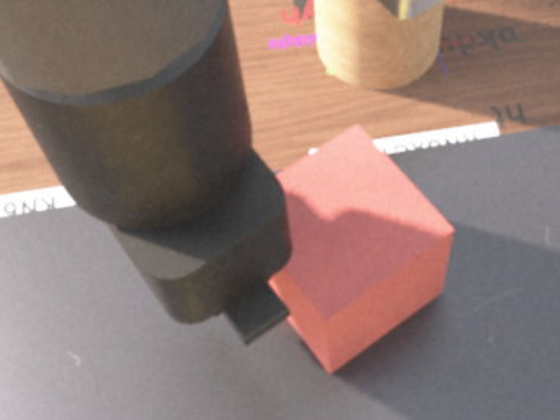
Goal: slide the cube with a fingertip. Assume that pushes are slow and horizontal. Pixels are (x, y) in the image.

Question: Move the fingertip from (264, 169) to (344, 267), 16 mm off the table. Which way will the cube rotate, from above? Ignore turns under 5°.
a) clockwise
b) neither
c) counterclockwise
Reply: b
